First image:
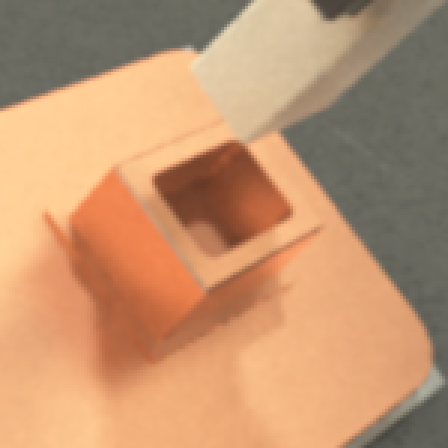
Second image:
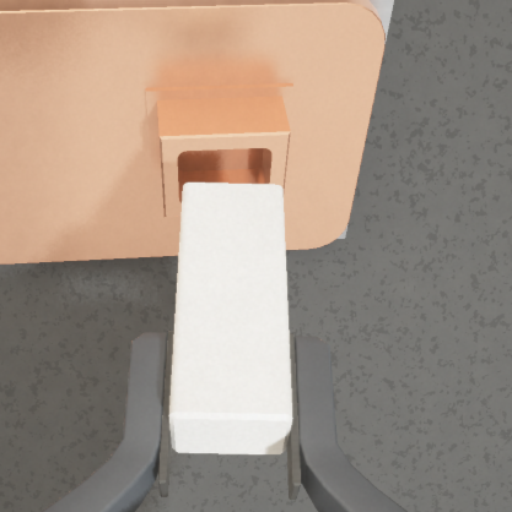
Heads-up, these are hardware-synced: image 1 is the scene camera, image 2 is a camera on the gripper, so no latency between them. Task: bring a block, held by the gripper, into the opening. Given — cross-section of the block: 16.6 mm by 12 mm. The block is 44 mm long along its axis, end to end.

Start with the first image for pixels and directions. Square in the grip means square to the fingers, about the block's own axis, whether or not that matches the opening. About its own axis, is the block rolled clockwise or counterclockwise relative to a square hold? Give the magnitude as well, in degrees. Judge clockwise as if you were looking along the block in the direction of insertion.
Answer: 0 degrees
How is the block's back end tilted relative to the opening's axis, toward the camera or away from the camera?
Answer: Toward
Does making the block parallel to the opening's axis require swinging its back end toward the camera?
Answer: No
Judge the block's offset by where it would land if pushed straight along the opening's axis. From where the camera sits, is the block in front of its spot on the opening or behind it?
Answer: behind
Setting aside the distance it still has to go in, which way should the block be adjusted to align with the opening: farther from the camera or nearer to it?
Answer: Nearer
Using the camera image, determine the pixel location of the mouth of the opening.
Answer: (224, 196)
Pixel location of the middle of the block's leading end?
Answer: (259, 87)
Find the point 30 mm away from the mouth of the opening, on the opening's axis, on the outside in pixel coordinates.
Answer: (359, 54)
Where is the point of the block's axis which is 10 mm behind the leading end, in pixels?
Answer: (303, 45)
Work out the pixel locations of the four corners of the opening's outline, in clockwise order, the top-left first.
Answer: (146, 177), (238, 136), (298, 214), (209, 262)
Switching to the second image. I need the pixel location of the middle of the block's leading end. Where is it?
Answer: (232, 206)
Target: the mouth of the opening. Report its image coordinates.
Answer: (224, 177)
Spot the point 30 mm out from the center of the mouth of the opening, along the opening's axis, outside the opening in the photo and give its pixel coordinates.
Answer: (240, 294)
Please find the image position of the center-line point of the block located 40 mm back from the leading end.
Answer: (230, 412)
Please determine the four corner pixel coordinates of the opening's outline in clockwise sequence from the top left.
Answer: (177, 151), (272, 147), (268, 202), (179, 206)
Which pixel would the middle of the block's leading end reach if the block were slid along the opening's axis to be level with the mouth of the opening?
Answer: (224, 150)
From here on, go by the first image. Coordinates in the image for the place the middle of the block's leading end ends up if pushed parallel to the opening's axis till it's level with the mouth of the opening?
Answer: (194, 158)
